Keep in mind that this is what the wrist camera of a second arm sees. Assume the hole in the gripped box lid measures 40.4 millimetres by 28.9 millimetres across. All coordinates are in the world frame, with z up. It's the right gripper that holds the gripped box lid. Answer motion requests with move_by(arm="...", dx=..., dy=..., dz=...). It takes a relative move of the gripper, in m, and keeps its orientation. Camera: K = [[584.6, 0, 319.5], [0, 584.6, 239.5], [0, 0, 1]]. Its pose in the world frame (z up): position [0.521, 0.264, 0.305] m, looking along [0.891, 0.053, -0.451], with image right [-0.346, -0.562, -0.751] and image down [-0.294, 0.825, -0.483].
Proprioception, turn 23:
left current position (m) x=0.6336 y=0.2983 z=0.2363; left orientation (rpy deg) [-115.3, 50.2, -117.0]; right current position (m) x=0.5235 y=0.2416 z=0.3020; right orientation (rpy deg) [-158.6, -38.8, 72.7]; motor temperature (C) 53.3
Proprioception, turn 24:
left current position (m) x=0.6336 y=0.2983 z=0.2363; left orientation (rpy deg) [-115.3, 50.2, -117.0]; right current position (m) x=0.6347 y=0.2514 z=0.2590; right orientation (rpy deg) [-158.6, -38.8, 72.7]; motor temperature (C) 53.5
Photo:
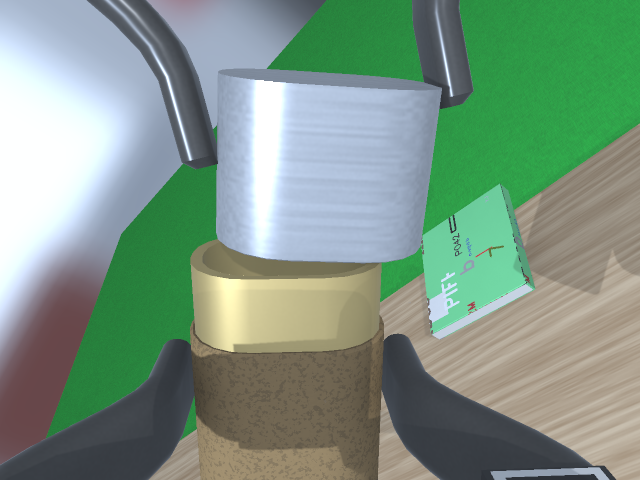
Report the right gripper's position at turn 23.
x=0.5235 y=0.2416 z=0.3020
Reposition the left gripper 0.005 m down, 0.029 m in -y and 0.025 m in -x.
move_by(arm="left", dx=-0.0250, dy=-0.0290, dz=-0.0050)
